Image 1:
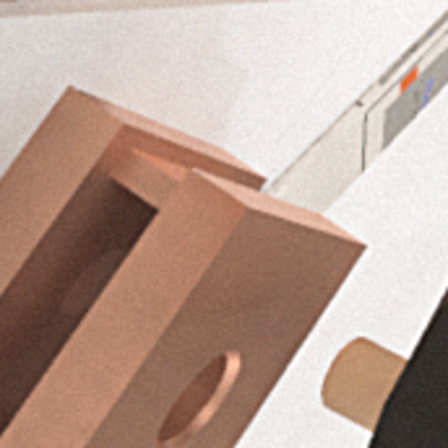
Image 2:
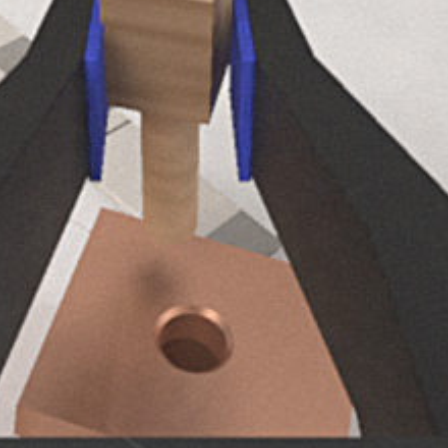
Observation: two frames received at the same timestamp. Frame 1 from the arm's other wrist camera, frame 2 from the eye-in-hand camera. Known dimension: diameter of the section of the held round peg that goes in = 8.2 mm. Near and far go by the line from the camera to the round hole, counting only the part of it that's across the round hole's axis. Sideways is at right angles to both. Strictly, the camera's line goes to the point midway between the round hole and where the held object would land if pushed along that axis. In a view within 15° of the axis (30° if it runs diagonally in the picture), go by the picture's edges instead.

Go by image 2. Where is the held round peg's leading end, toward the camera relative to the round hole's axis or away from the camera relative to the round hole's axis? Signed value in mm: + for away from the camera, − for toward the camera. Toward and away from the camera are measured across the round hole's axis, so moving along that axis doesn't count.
14
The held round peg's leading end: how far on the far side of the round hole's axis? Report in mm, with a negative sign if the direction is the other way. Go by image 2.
14
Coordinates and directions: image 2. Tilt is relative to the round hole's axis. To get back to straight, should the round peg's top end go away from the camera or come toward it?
Away
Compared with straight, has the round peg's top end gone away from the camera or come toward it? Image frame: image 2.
Toward
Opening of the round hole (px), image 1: [199, 402]
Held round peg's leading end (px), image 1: [340, 369]
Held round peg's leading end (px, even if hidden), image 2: [170, 224]
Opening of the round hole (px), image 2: [193, 338]
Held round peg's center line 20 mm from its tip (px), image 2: [170, 131]
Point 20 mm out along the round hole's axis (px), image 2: [217, 246]
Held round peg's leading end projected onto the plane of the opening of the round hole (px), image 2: [163, 254]
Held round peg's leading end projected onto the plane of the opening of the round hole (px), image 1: [291, 335]
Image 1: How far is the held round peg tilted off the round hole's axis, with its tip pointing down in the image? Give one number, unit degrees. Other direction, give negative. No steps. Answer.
6
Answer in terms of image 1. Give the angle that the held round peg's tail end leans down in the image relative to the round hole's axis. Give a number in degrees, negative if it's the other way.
-6
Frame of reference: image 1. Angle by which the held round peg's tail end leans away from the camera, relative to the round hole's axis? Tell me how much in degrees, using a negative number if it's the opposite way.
-6
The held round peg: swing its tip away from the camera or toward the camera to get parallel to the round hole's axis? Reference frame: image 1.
Toward
